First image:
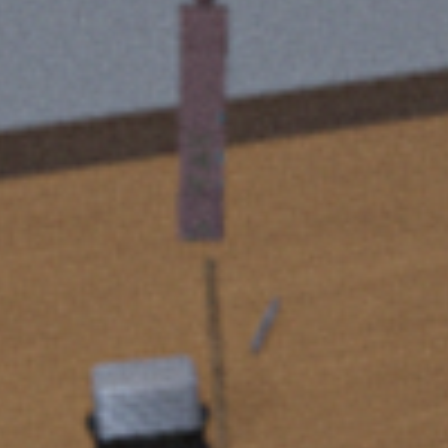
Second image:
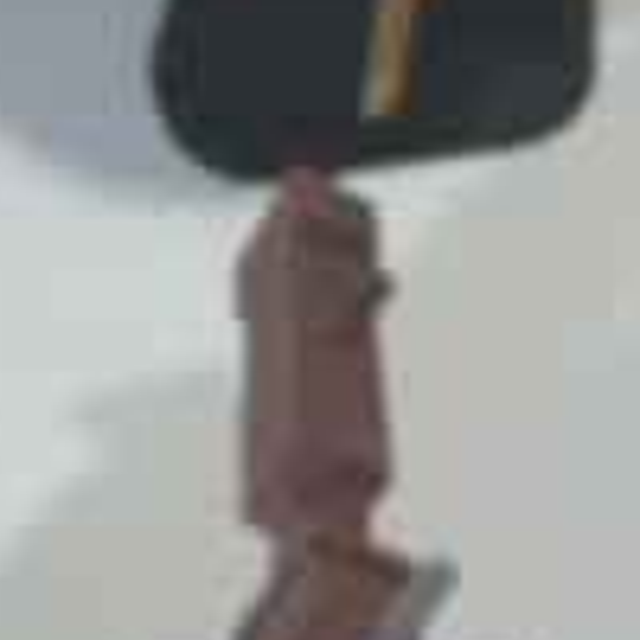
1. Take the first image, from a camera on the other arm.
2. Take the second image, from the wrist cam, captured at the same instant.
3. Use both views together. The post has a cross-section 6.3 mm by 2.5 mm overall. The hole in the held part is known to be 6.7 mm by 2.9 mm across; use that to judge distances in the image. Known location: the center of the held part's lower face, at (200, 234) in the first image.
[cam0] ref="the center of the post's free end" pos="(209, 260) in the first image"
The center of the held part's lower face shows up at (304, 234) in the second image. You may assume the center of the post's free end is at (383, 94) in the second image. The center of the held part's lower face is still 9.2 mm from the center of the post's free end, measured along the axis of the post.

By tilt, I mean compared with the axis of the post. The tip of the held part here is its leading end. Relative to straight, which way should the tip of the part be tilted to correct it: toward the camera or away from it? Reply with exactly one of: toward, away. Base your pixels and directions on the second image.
toward
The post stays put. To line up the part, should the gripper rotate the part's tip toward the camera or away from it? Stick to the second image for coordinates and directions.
Rotate the tip 3° toward the camera.
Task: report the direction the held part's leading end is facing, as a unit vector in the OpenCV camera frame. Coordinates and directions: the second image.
[-0.09, -0.61, 0.79]
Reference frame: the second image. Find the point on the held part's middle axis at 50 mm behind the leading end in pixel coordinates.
(319, 555)
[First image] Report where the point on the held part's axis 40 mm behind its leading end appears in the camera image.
(204, 20)
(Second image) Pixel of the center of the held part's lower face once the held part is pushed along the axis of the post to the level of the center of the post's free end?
(313, 184)
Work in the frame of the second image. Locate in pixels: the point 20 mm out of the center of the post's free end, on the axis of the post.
(367, 205)
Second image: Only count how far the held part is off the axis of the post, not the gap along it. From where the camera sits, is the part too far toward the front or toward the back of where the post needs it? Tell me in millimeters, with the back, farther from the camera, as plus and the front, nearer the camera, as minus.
+11 mm
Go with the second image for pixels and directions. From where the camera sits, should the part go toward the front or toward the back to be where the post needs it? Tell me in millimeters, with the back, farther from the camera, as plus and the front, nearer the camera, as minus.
-11 mm
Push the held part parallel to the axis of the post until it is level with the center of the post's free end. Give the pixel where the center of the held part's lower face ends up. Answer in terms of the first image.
(204, 279)
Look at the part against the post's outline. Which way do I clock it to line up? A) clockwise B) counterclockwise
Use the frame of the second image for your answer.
B
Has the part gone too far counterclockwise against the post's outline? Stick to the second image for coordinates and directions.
No
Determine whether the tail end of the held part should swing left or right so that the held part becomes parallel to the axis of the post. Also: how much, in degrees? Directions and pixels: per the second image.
Left, 6°
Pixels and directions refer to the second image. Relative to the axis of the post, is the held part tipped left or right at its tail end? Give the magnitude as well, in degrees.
Right, 6°
